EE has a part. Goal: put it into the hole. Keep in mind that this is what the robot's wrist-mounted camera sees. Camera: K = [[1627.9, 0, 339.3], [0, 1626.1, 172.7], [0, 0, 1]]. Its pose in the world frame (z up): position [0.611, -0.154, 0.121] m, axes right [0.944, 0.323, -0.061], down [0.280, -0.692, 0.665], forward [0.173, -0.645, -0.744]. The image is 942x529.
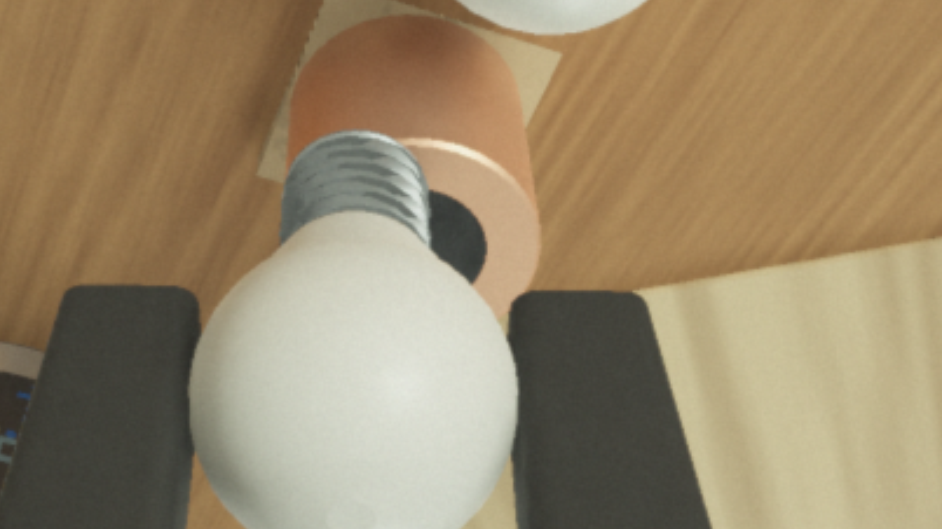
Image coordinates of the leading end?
[355, 186]
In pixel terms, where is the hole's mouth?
[410, 250]
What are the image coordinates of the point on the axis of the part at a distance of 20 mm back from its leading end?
[353, 344]
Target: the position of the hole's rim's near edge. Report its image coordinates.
[410, 187]
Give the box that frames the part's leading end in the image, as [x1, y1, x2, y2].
[285, 127, 425, 242]
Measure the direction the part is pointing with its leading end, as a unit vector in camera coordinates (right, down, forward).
[0.01, -0.56, 0.83]
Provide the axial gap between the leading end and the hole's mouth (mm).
0.1
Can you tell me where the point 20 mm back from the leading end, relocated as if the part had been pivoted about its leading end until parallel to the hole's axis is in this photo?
[353, 344]
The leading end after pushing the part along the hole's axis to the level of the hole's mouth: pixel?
[355, 185]
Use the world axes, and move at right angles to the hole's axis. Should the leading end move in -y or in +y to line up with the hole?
-y
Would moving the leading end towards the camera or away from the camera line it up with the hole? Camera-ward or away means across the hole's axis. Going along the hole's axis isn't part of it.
away
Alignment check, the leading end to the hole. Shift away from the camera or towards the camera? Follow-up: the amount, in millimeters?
6.8 mm away
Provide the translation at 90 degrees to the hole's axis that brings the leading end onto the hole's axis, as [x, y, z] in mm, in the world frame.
[6.6, -4.7, 0.7]
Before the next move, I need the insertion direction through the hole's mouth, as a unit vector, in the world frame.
[0.00, -0.14, -0.99]
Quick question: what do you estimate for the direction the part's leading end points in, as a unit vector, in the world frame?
[0.00, -0.14, -0.99]
